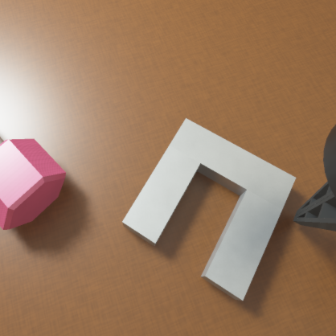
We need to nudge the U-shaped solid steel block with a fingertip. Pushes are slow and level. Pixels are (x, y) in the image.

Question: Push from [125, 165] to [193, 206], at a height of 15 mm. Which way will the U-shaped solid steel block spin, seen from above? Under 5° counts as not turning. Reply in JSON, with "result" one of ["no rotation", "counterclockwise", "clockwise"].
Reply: {"result": "counterclockwise"}
